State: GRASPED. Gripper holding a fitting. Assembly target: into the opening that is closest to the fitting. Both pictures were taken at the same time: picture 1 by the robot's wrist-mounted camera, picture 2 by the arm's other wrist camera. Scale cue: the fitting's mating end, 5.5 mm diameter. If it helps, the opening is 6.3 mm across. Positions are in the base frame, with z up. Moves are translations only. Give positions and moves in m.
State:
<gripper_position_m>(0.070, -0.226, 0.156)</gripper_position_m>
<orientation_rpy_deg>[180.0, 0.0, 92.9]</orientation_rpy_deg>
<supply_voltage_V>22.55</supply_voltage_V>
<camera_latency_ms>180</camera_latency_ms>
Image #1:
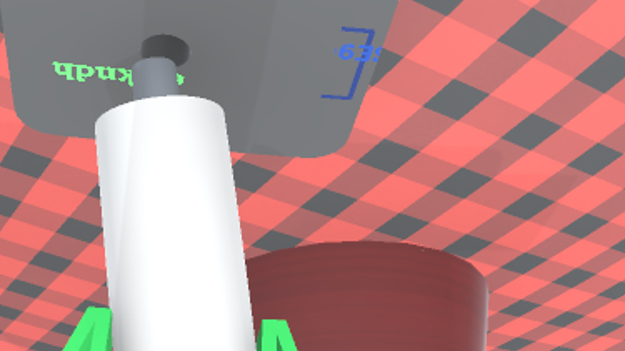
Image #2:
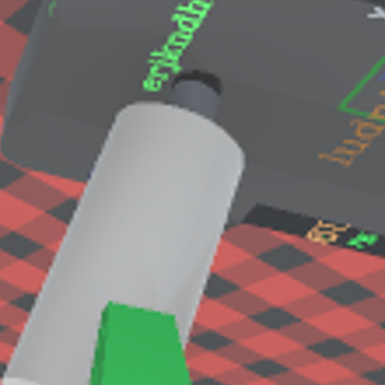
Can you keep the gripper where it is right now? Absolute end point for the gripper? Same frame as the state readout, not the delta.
(0.070, -0.226, 0.156)
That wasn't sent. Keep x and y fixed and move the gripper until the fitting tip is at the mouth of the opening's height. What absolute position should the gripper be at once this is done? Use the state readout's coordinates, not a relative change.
(0.070, -0.226, 0.154)
